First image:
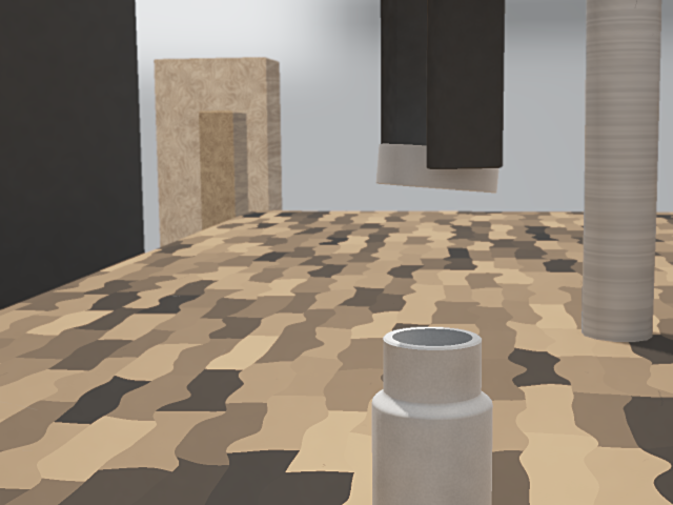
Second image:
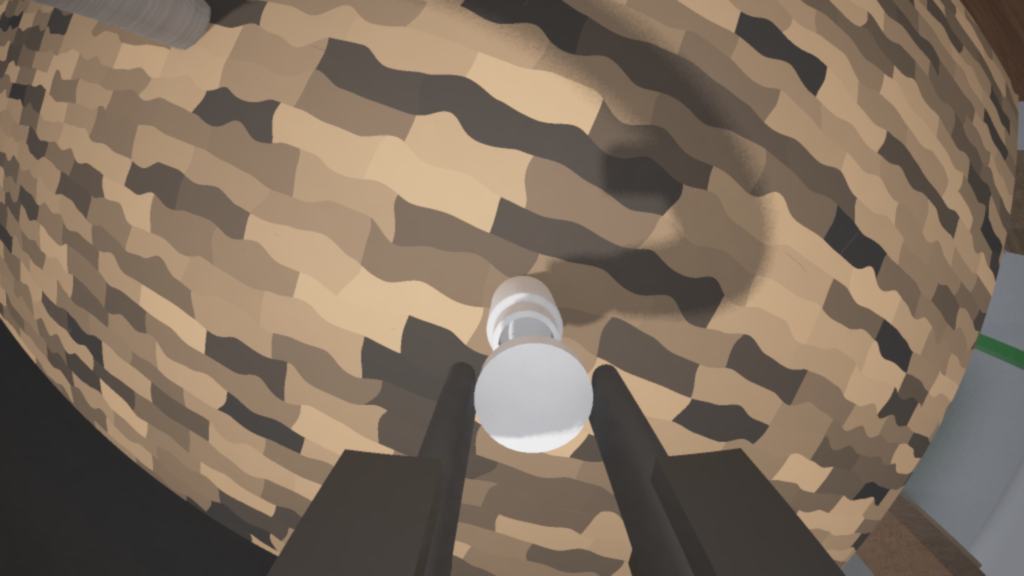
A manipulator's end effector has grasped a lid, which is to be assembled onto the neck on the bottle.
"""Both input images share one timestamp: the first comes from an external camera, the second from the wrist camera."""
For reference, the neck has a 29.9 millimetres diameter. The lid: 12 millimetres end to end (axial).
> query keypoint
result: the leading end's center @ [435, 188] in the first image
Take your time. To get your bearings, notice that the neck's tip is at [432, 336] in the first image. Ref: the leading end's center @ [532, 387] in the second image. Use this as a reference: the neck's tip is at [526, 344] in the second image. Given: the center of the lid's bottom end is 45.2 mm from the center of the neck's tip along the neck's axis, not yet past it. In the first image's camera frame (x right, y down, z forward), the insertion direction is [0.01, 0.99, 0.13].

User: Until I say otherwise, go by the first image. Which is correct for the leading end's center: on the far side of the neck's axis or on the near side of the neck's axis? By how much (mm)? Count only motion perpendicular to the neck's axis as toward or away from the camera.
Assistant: 0 mm
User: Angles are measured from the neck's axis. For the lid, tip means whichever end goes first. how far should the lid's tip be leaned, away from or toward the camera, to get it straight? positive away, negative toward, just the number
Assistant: +3.4°
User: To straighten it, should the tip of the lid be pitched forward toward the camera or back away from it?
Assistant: The tip should be pitched back away from the camera.
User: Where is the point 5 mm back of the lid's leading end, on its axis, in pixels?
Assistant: [437, 171]
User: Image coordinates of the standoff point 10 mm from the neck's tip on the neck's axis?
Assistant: [432, 304]
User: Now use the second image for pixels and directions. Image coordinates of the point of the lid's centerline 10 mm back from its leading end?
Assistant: [533, 398]
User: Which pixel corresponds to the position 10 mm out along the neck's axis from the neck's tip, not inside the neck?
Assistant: [527, 352]
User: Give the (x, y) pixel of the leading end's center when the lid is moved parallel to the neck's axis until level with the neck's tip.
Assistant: [527, 342]
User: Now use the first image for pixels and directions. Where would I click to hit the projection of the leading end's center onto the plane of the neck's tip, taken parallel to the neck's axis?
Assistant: [435, 337]
